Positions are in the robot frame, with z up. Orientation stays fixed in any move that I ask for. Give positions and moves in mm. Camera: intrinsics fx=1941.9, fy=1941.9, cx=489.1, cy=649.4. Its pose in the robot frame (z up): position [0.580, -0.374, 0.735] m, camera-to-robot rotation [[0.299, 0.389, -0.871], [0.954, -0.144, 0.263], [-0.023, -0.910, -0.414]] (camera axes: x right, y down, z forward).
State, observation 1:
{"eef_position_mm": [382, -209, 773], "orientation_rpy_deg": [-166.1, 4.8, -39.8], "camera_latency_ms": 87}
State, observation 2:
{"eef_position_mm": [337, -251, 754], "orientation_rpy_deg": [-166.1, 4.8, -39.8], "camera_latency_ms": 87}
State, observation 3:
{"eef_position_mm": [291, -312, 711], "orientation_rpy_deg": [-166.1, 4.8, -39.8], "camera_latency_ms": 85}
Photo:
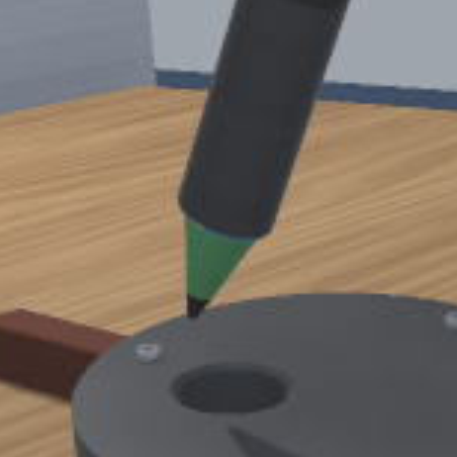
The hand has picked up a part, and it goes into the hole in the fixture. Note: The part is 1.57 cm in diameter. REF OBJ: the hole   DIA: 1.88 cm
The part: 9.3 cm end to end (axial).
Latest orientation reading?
[-166.1, 4.8, -39.8]

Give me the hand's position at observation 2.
[337, -251, 754]

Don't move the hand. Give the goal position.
[291, -312, 711]

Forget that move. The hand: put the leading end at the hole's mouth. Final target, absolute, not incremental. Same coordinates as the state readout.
[290, -306, 698]
